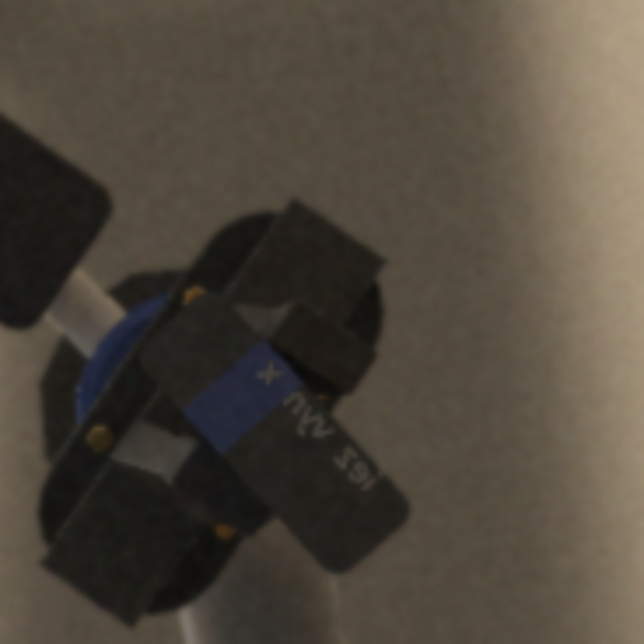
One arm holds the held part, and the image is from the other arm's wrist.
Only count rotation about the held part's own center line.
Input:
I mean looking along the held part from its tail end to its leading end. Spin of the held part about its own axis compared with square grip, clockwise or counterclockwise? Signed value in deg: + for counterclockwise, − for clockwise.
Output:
14
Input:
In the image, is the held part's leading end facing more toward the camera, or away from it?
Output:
Toward
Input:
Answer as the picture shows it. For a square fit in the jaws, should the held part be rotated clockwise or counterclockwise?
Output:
Counterclockwise
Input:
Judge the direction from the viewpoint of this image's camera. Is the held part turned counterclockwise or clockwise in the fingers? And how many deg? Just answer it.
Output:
14° clockwise
